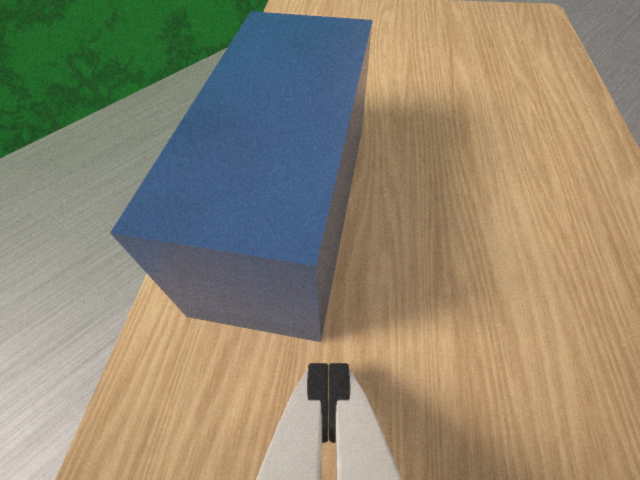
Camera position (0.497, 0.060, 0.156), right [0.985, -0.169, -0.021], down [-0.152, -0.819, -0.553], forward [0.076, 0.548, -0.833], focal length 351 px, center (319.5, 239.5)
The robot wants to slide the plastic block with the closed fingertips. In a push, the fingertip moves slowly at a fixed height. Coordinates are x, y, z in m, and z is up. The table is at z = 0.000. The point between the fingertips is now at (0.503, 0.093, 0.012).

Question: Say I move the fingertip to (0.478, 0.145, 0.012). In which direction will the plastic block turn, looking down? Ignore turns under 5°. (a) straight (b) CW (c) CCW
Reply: b

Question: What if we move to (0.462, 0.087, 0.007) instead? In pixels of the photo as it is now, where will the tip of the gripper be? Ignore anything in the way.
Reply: (228, 407)
